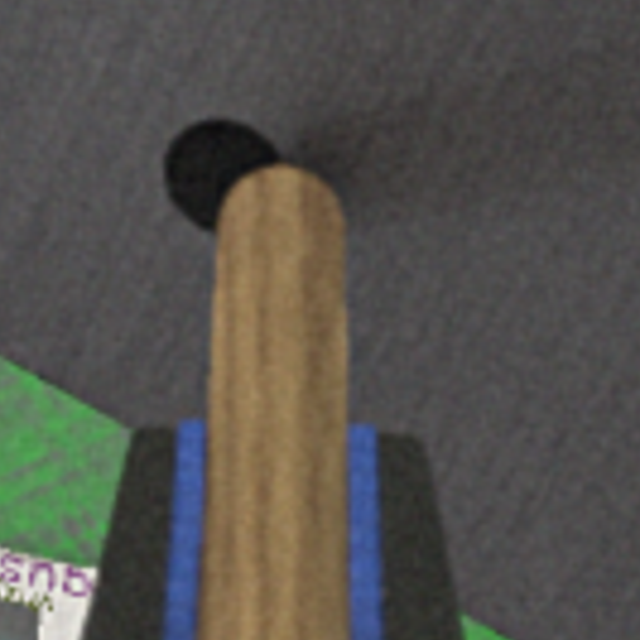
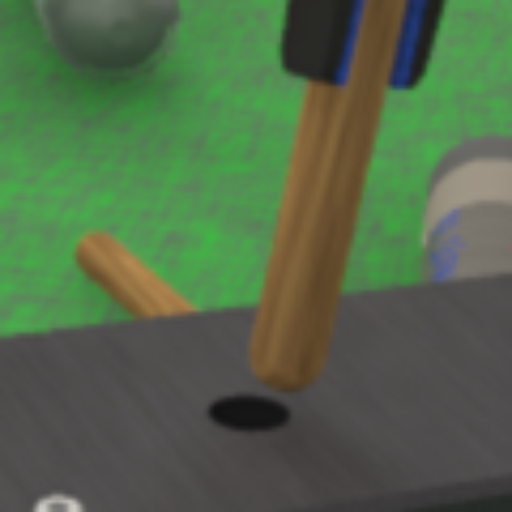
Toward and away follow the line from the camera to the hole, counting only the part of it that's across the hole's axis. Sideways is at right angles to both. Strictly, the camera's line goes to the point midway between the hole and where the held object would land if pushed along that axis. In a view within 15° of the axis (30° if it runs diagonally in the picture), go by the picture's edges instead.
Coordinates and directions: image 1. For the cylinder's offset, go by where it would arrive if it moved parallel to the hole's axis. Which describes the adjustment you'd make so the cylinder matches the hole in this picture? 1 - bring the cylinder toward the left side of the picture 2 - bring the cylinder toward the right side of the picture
1

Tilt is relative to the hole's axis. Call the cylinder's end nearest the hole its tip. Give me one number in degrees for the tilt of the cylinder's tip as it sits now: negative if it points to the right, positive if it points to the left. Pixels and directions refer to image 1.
+12°

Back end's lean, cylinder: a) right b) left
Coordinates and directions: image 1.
a

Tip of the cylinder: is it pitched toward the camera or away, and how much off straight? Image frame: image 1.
Away, 7°
